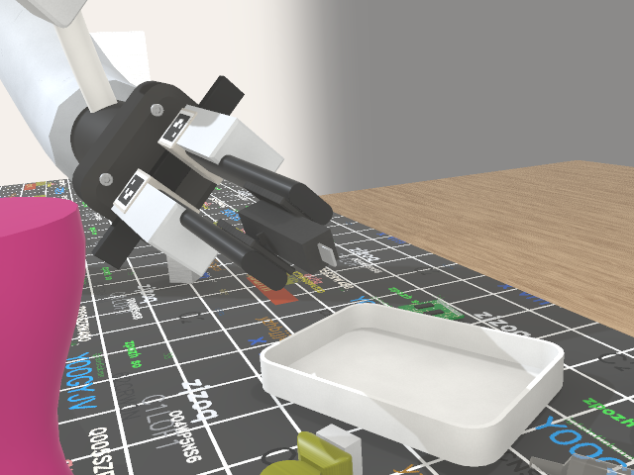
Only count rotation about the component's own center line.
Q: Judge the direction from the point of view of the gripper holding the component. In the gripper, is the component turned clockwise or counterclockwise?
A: Counterclockwise

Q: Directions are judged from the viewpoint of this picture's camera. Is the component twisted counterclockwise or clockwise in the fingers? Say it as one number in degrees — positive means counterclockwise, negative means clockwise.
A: -31
